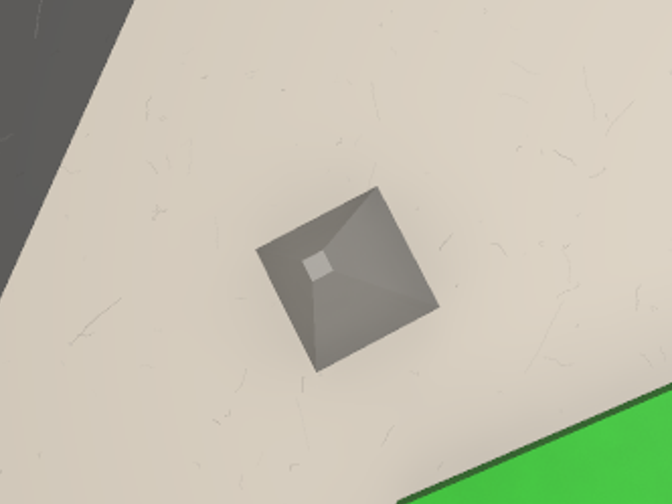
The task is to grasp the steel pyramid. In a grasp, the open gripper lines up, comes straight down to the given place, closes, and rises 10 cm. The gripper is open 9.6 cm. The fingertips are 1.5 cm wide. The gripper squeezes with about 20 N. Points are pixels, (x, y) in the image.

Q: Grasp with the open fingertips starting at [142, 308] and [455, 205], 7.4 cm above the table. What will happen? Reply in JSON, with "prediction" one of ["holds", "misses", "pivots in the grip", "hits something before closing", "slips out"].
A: {"prediction": "misses"}
